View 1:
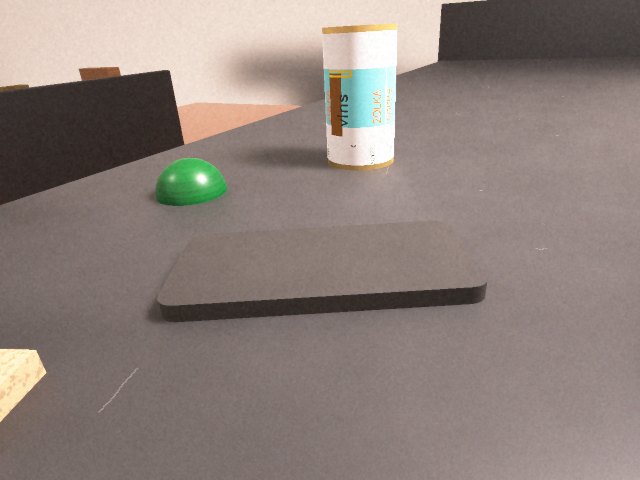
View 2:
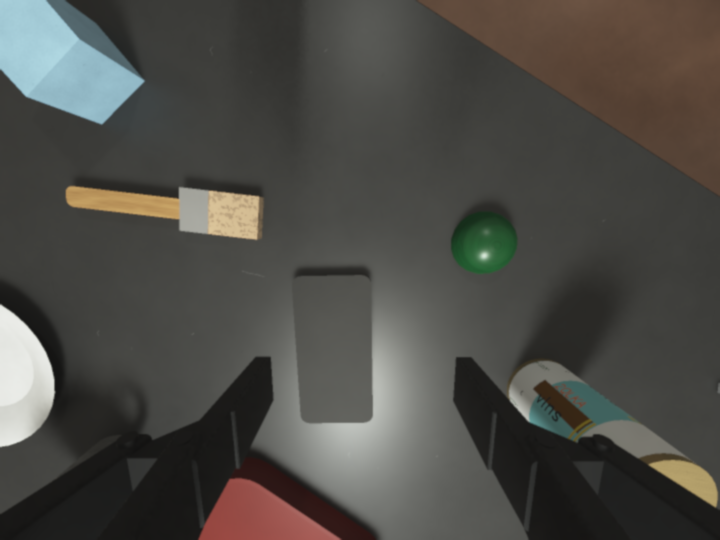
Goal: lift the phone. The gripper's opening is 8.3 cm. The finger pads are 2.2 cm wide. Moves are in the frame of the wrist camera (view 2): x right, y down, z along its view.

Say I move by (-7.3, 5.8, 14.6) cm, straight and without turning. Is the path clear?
Yes.

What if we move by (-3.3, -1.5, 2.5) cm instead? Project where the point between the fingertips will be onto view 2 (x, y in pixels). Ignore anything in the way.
(301, 332)

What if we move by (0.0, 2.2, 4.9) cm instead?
(362, 382)

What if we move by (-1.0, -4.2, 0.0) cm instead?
(340, 286)

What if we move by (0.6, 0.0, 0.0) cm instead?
(375, 378)
